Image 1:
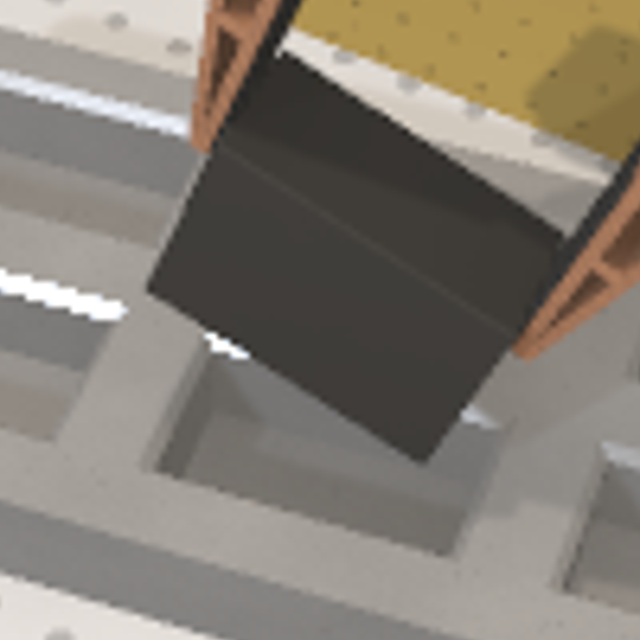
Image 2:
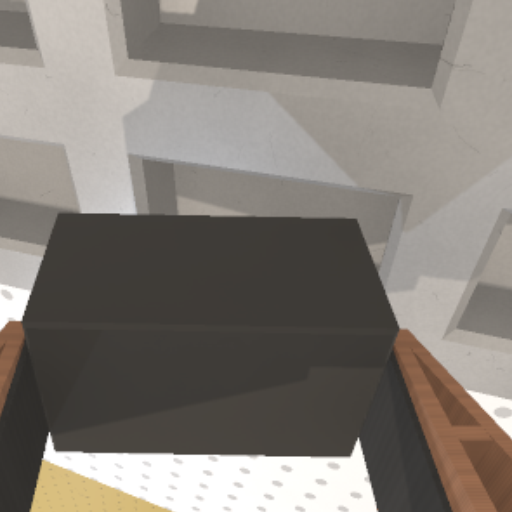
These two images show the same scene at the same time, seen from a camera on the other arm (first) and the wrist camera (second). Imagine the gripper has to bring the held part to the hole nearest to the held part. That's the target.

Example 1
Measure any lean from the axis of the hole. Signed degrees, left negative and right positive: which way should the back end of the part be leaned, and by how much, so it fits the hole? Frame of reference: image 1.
-22°

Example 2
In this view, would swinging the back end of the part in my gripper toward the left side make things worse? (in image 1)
No

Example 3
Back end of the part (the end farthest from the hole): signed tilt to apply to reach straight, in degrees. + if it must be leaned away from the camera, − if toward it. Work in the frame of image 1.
-2°

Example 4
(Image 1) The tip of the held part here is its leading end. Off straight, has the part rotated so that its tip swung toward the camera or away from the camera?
Toward the camera

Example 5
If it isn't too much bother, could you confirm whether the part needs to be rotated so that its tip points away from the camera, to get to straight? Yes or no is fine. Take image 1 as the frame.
Yes

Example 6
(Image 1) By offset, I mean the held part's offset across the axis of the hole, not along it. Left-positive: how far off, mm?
3 mm

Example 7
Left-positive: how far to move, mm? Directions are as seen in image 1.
-3 mm

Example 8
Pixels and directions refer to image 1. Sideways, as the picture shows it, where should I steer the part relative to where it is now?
Further right

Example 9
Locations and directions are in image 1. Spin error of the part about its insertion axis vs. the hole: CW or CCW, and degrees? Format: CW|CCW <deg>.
CW 3

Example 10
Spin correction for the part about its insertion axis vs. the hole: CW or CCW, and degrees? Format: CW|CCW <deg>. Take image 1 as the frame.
CCW 3

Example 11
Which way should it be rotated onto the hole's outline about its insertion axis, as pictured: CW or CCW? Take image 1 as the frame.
CCW

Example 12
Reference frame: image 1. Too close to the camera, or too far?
Too far.
